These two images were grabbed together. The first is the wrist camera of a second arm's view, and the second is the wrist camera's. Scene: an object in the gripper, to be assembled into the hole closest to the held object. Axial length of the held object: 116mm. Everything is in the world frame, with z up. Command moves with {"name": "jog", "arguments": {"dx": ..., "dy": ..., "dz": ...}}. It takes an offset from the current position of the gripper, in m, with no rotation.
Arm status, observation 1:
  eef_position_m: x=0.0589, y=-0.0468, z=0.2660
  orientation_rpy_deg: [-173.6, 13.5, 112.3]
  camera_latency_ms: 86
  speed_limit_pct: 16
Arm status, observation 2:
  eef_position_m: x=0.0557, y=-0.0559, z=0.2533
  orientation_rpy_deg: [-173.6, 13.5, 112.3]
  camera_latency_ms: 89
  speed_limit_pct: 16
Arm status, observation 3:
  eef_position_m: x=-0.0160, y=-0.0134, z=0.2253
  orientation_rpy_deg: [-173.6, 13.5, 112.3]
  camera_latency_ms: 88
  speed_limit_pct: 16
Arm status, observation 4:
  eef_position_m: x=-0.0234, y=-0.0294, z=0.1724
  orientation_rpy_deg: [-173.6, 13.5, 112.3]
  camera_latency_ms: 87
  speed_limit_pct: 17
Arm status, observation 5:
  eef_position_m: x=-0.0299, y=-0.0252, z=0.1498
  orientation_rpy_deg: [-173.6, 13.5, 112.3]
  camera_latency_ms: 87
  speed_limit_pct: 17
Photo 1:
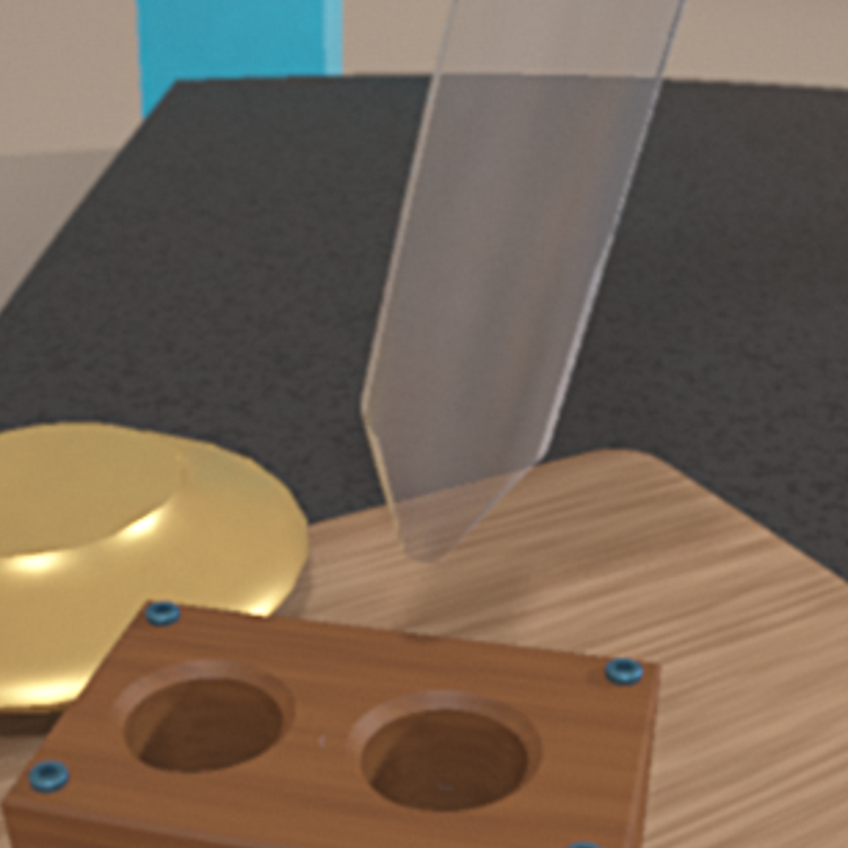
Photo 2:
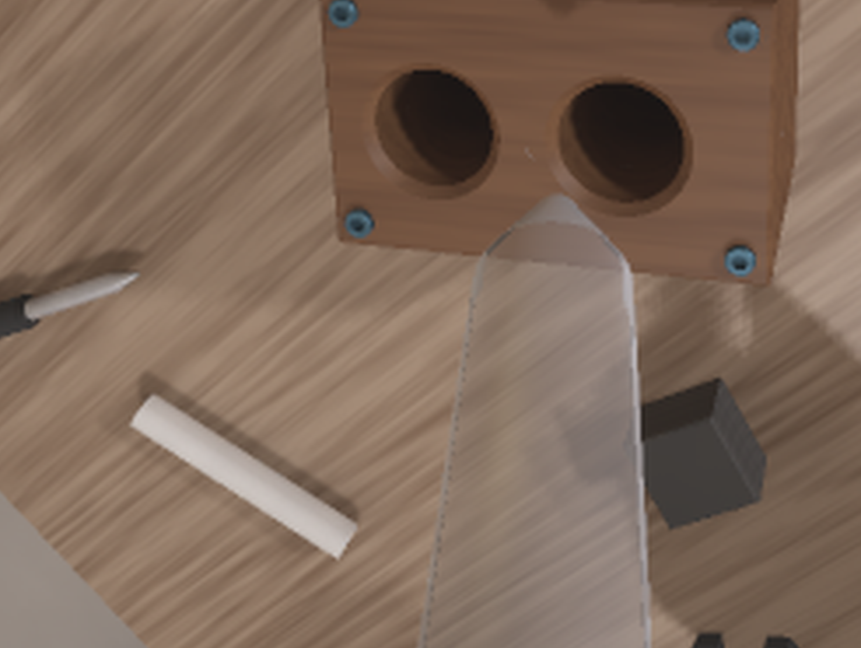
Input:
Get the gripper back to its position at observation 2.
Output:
{"name": "jog", "arguments": {"dx": 0.0856, "dy": -0.0307, "dz": 0.1035}}
